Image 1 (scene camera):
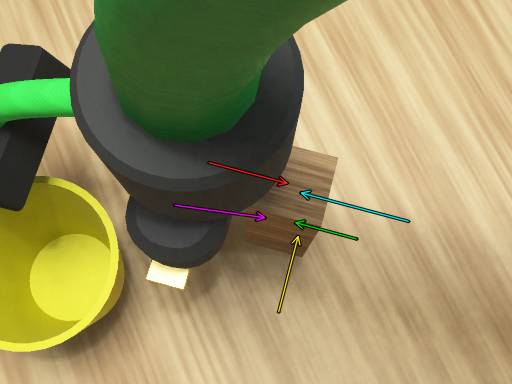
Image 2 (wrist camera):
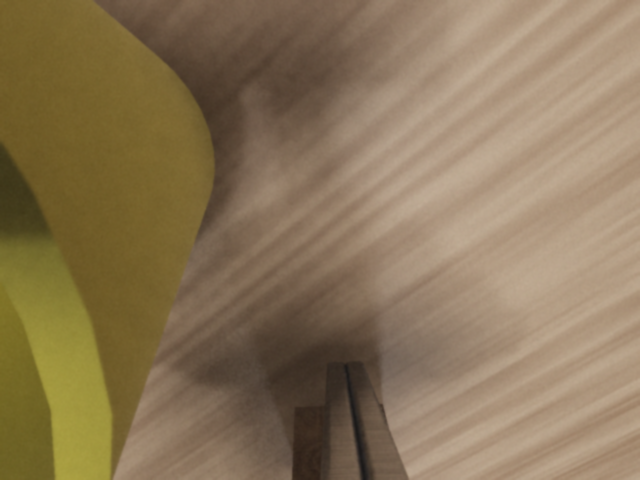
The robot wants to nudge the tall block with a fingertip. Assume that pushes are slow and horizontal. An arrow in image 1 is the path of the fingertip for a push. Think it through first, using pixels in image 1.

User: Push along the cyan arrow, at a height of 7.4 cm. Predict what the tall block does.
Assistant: Center of mass: [285, 205]
Path: [408, 221] to [301, 193]
The push is 7.4 cm up, and the edge of the base is 1.7 cm past the center of mass.
Tipping takes table friction over about 0.2, and most tables have more.
Answer: It starts to tip over.
